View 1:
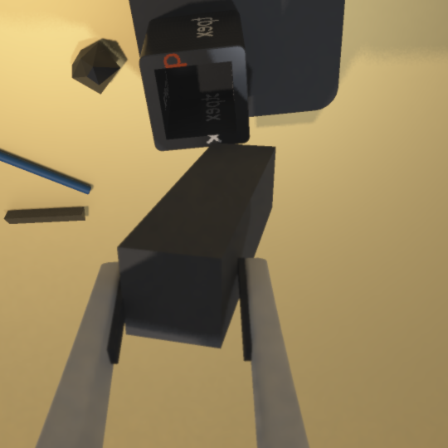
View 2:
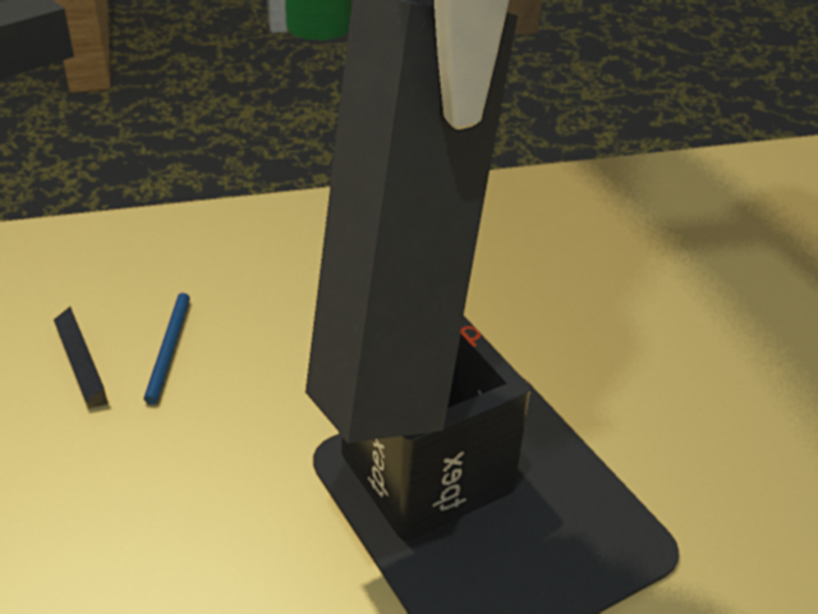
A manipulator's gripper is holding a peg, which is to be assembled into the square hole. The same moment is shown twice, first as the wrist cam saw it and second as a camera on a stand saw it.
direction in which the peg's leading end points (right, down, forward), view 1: [0.25, -0.47, 0.85]
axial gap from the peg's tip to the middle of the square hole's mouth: 12.8 mm

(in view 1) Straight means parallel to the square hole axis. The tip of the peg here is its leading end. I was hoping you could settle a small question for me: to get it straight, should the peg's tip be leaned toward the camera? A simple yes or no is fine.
Yes
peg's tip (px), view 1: [242, 175]

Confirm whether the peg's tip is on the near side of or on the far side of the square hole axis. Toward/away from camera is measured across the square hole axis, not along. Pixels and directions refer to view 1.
far side
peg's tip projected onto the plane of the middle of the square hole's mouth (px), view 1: [241, 160]
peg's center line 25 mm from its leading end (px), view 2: [385, 327]
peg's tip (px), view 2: [372, 411]
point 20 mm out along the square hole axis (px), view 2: [436, 318]
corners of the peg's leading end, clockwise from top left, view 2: [304, 392], [394, 383], [443, 430], [347, 443]
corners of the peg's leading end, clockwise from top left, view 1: [212, 142], [276, 146], [272, 207], [212, 202]
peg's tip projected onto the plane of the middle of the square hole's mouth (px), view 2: [372, 443]

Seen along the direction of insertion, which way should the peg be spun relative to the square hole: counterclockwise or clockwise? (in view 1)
It should be spun counterclockwise.

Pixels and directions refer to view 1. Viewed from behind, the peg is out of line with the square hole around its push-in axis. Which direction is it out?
Clockwise
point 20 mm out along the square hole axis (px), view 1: [196, 124]
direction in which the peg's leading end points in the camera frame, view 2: [-0.15, 0.92, 0.36]
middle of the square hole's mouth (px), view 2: [433, 368]

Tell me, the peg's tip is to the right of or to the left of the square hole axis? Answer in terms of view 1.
right
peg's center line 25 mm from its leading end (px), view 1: [231, 194]
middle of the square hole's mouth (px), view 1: [197, 102]
